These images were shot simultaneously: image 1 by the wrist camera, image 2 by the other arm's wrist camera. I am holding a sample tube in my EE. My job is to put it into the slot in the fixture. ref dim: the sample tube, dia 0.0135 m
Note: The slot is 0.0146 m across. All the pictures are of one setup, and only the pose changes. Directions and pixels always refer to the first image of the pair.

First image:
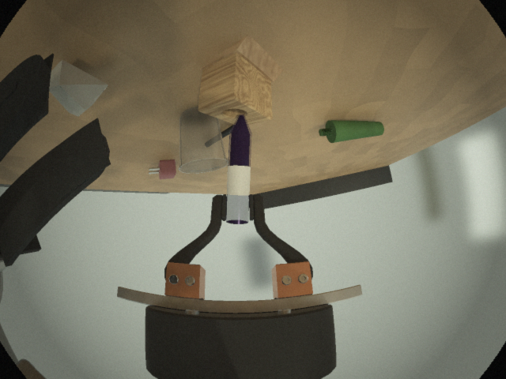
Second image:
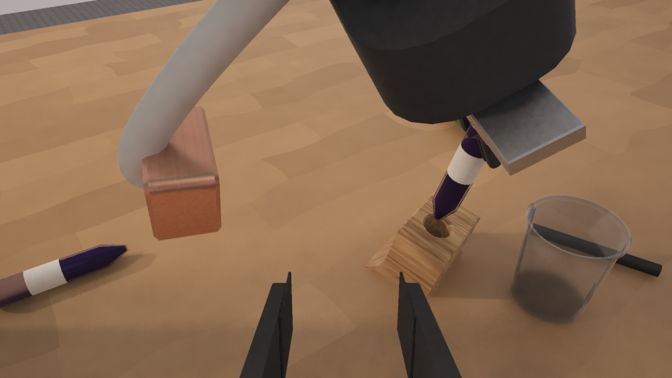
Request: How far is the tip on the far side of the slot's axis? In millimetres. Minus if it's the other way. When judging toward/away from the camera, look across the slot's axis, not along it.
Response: 1.0
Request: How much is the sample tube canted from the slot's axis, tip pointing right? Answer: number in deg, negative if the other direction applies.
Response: 2

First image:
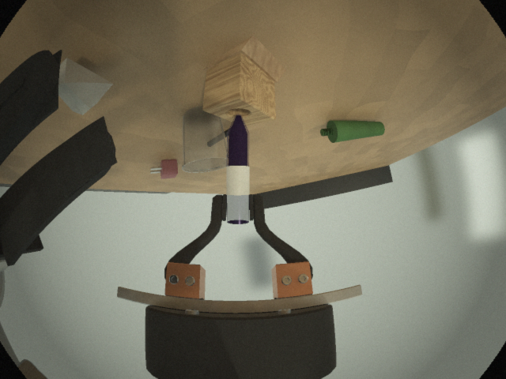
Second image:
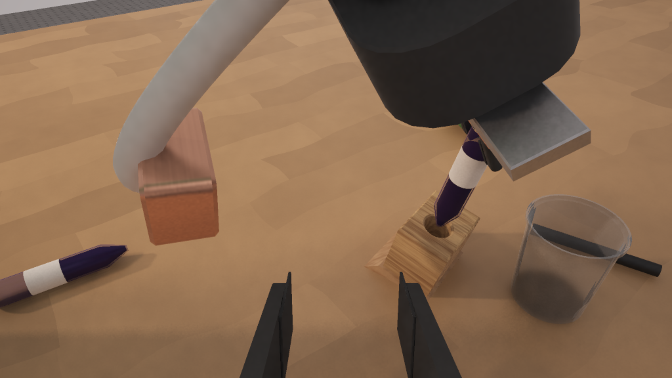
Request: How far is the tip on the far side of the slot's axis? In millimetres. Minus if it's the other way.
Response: 0.0
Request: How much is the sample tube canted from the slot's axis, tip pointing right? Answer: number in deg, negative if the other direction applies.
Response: 0

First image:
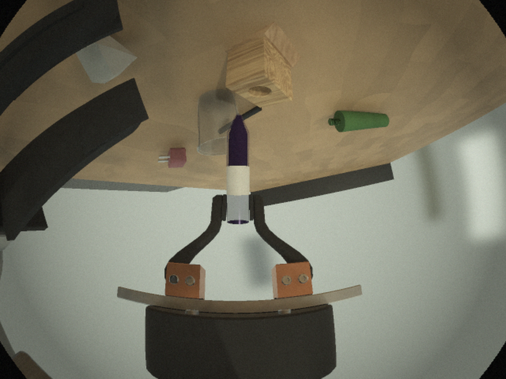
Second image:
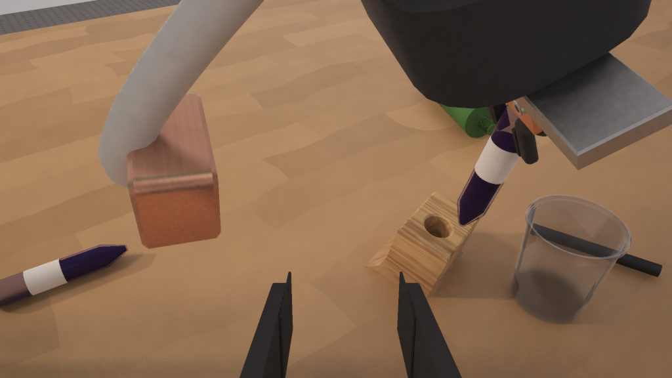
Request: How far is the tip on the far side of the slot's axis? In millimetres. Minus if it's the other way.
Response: -0.7
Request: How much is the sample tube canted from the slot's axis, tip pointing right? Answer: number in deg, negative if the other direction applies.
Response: 0

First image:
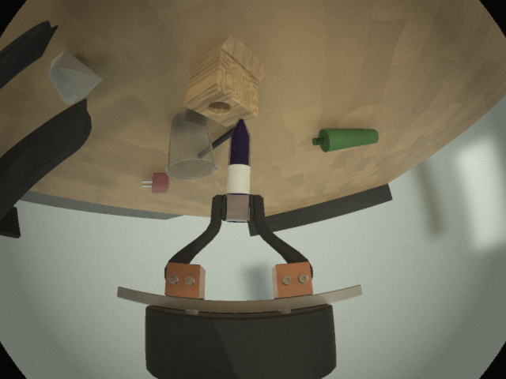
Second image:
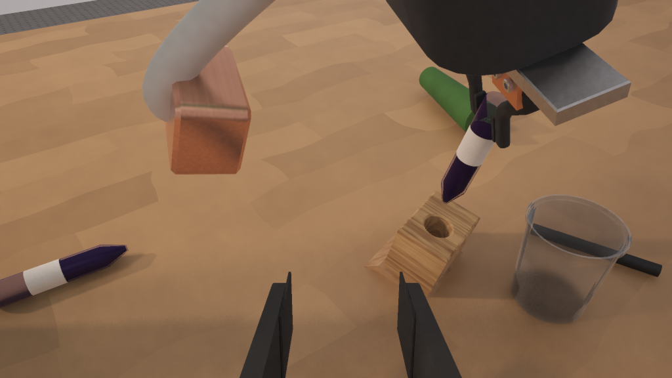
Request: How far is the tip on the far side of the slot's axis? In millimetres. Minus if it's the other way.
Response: 8.3
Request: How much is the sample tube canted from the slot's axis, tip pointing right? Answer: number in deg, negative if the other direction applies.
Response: 2

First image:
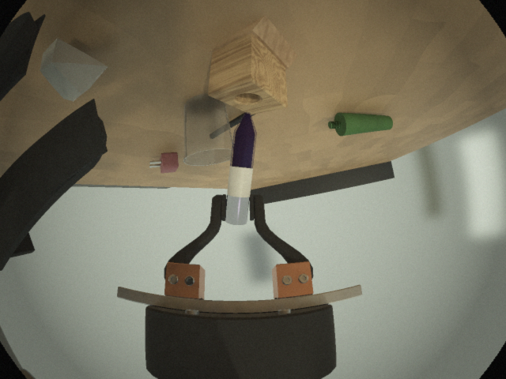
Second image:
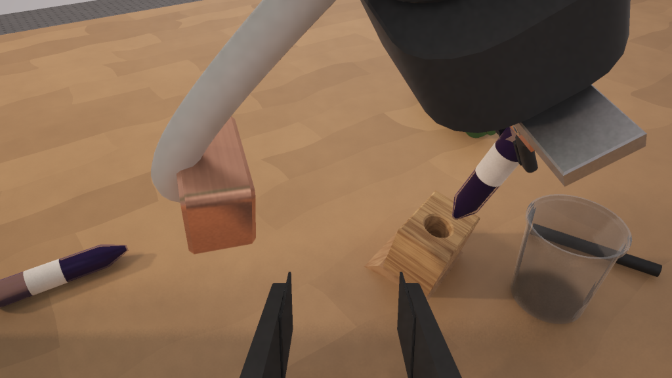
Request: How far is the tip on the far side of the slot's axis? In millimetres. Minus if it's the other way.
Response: 7.6
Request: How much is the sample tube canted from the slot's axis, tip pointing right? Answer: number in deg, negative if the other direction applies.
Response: 6
